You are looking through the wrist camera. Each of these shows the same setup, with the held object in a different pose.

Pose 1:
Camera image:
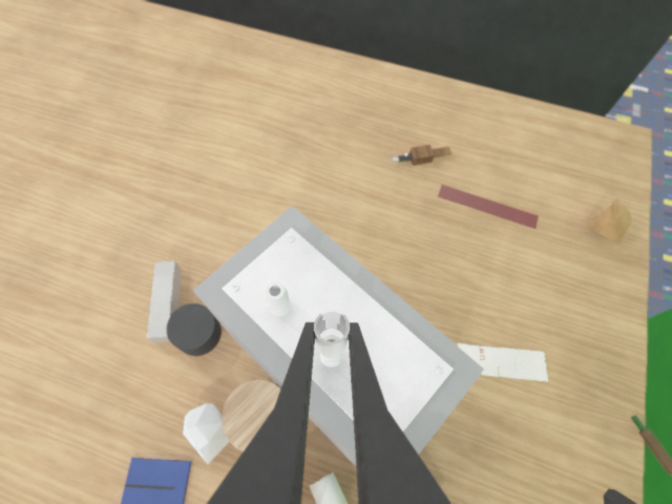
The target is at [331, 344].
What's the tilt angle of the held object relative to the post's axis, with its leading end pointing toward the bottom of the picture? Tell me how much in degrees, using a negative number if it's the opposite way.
0

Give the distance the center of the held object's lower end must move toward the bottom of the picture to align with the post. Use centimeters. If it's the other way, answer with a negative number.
0.0

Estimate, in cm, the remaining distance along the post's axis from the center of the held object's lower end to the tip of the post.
Hard to tell when looking along the axis: roughly 0 to 1.6 cm. A look from the side would settle it.

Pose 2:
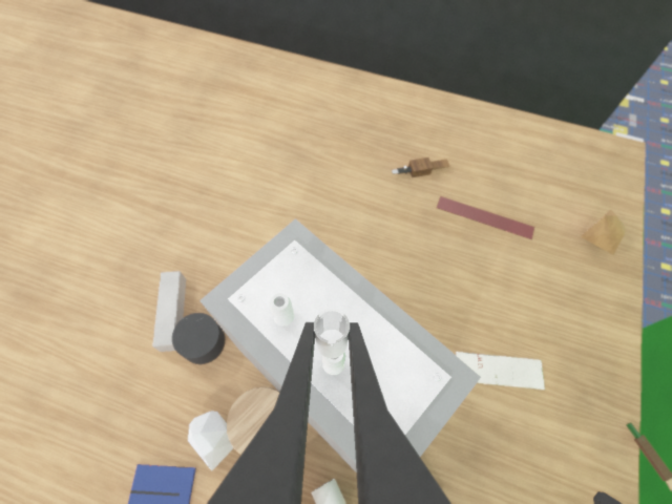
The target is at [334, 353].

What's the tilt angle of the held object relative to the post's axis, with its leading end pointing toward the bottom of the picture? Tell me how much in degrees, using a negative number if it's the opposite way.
0

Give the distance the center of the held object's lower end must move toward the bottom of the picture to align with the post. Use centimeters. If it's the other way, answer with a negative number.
0.1

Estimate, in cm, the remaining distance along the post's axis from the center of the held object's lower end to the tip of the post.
Hard to tell when looking along the axis: roughly 0.5 to 2.7 cm. A look from the side would settle it.

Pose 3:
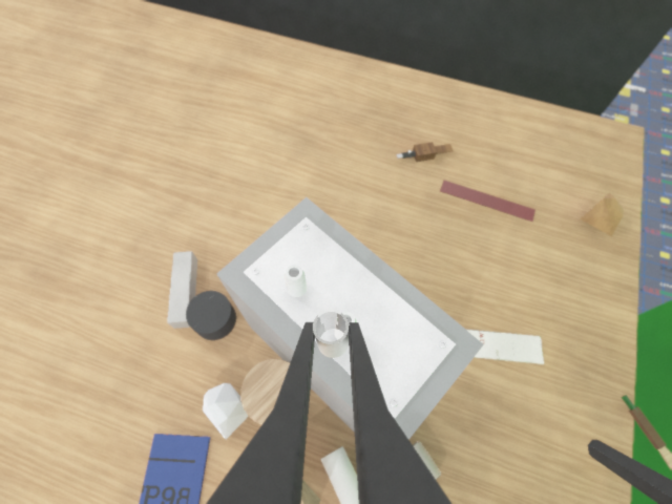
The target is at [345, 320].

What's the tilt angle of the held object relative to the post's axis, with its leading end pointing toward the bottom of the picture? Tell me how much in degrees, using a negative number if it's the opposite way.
0

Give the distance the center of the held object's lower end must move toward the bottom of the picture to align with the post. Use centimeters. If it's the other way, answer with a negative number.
-1.7

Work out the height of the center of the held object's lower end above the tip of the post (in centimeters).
2.1 cm

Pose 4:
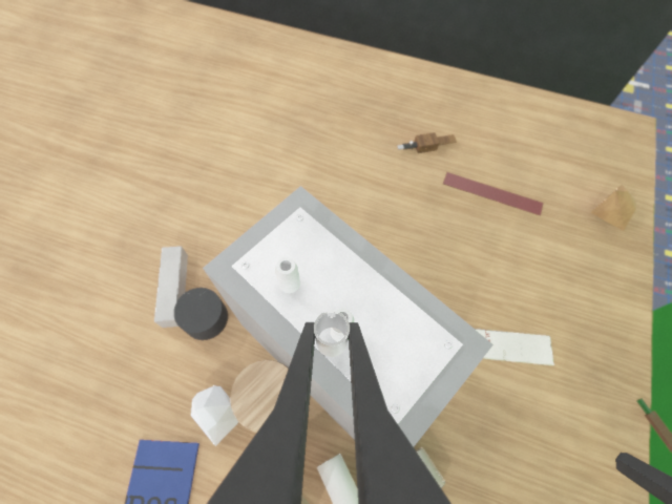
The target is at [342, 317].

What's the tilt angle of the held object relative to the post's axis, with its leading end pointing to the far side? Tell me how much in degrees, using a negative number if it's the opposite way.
2

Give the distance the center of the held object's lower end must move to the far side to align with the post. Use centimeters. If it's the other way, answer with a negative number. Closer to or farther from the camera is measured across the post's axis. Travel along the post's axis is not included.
1.2

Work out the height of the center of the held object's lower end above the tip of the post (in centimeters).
0.1 cm

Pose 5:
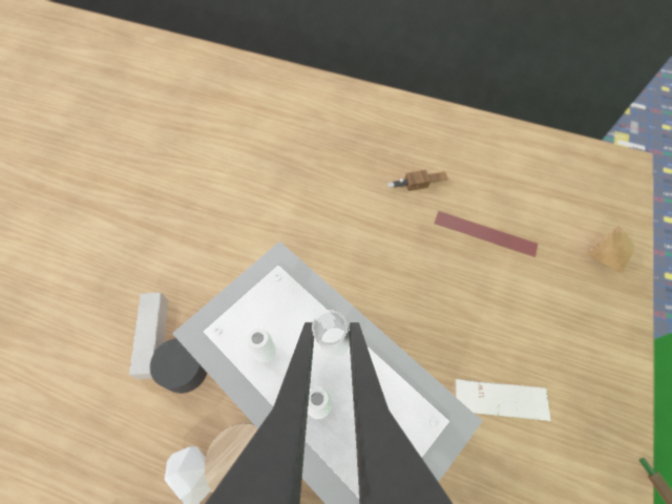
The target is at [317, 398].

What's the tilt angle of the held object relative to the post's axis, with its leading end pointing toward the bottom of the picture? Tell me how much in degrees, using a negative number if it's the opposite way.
-3

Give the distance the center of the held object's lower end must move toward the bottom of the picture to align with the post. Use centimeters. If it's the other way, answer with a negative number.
2.5

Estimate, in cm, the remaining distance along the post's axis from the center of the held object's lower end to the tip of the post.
Hard to tell when looking along the axis: roughly 0 to 1.2 cm. A look from the side would settle it.

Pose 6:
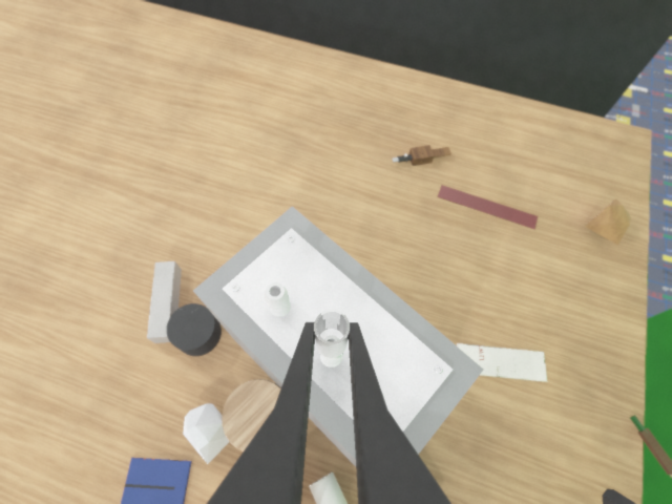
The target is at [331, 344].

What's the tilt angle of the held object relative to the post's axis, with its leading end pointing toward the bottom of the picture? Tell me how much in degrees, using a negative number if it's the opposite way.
0

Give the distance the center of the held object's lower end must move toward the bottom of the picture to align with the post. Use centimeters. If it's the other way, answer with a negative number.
0.0

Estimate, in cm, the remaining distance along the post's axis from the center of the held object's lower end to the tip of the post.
Hard to tell when looking along the axis: roughly 0 to 1.7 cm. A look from the side would settle it.

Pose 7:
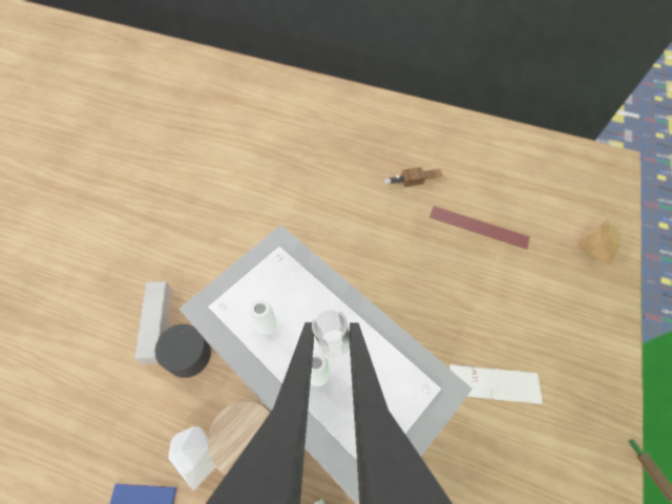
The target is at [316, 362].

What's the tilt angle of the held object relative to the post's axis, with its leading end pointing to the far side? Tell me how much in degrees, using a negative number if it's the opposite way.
0

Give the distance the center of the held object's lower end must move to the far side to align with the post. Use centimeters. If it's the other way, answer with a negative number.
-0.7

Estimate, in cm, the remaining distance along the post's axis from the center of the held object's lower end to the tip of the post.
Hard to tell when looking along the axis: roughly 0 to 1.8 cm. A look from the side would settle it.

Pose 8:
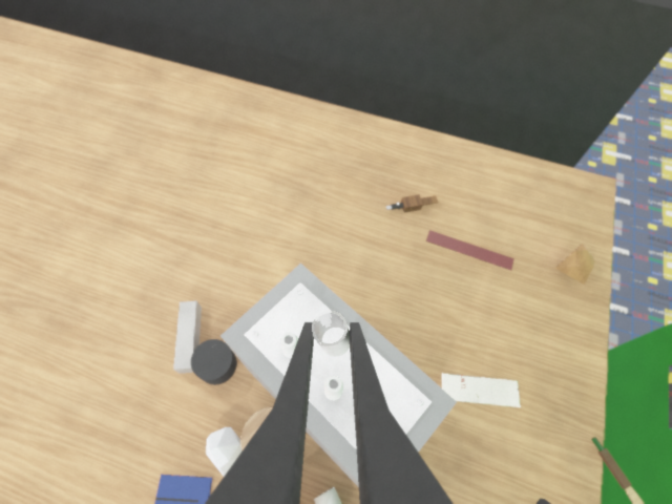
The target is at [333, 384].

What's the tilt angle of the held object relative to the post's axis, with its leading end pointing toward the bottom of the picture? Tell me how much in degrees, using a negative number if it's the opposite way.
-4

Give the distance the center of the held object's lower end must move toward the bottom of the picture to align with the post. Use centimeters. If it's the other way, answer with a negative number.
0.7

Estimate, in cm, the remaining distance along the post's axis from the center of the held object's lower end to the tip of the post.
Hard to tell when looking along the axis: roughly 5.5 to 8.2 cm. A look from the side would settle it.
